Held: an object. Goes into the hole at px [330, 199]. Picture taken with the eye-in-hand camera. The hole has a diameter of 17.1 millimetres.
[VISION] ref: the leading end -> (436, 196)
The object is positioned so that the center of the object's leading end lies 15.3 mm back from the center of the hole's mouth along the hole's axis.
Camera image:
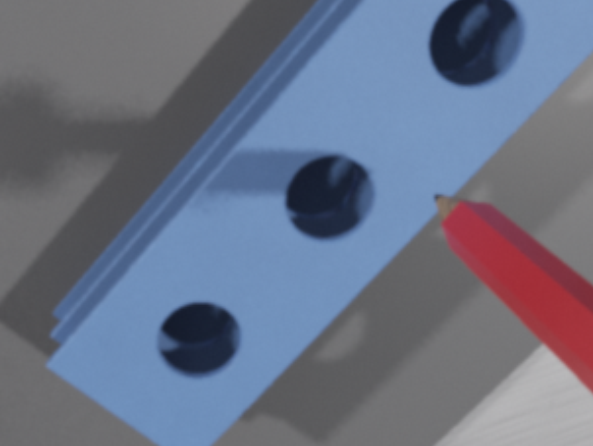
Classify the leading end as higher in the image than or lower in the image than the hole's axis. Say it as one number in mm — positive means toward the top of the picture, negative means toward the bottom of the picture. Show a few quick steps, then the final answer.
Leading end at (436, 196), hole at (330, 199)
Gap along the axis ≈ 15.3 mm
Pushed straight in, it lands at (410, 172)
Its miss has a component of 27.4 px toward the top of the picture
Scale that way ≈ 5.04 px/mm
Offset = 27.4 / 5.04 = 5.4 mm
So: 5.4
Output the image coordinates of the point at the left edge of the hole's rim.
(286, 199)
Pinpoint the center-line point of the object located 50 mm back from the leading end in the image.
(569, 316)
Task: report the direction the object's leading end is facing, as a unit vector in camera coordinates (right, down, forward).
[0.00, -0.34, 0.94]
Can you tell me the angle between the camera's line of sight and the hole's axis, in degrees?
22°
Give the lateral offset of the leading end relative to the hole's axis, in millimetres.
15.7 mm
